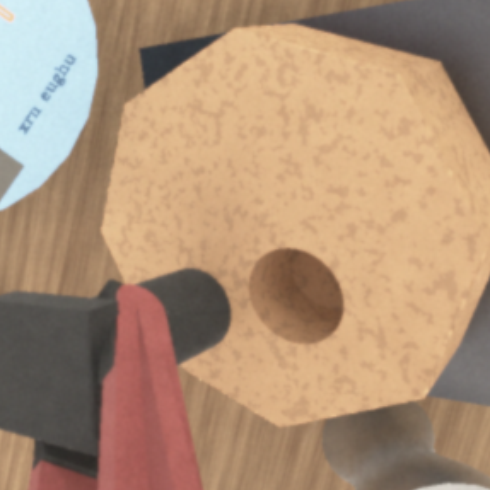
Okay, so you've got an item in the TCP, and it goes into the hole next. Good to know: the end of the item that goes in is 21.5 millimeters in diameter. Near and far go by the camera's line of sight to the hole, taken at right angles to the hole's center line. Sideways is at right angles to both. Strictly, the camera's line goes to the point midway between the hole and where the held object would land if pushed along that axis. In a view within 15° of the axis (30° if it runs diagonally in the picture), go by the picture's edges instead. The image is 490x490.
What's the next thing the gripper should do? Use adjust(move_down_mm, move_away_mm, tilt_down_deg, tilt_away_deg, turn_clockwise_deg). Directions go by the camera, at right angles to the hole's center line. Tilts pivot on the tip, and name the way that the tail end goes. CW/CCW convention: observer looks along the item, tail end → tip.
adjust(11.5, -19.2, 5, 6, 0)
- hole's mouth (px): (294, 296)
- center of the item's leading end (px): (193, 309)
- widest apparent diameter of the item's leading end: 85 px
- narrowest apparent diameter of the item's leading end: 69 px
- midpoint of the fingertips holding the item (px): (100, 340)
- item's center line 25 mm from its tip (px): (138, 331)
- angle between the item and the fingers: 45°
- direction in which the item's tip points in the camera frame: [0.61, -0.08, 0.79]
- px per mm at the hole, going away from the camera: 3.4
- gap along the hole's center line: 11.8 mm
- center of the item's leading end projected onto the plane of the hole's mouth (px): (216, 294)
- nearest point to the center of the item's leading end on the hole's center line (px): (273, 312)
